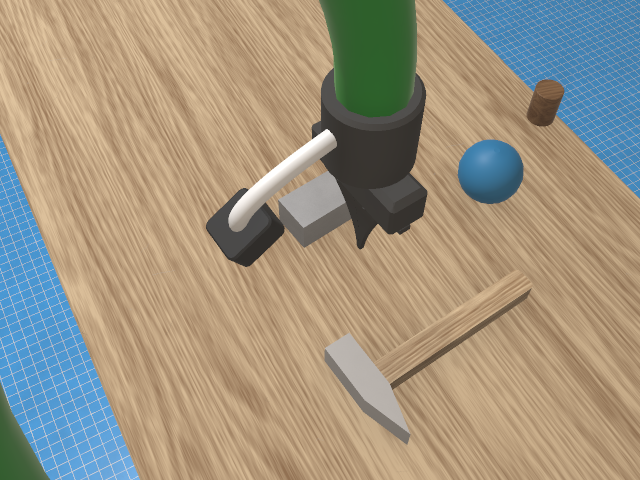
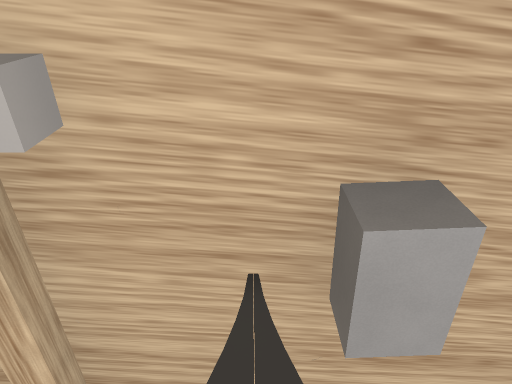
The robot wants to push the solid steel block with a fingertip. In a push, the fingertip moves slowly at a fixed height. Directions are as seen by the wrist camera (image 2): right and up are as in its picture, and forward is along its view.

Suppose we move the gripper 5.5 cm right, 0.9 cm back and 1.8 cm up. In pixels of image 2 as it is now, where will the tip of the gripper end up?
[397, 235]

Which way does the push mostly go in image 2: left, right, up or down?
right

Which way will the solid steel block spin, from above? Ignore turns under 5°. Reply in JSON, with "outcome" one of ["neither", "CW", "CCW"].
{"outcome": "CW"}

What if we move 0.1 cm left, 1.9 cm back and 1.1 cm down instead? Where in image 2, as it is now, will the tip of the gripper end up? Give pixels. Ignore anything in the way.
[251, 321]
